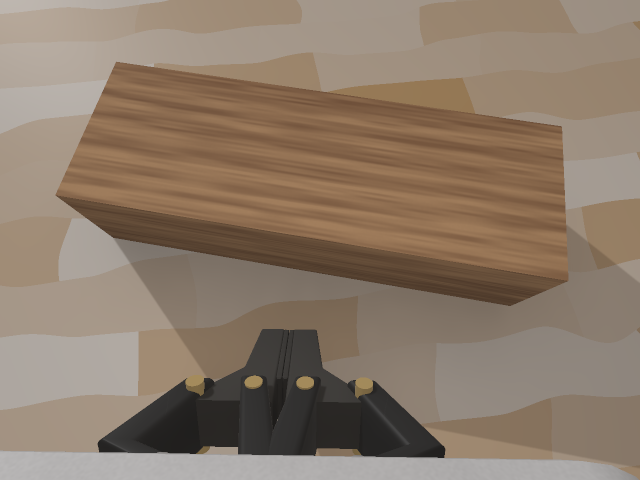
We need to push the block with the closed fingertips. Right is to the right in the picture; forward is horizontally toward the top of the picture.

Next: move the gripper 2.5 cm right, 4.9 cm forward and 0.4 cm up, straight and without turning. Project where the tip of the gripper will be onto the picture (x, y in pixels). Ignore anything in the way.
(360, 210)

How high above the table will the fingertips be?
2.0 cm

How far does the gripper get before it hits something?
About 2.7 cm
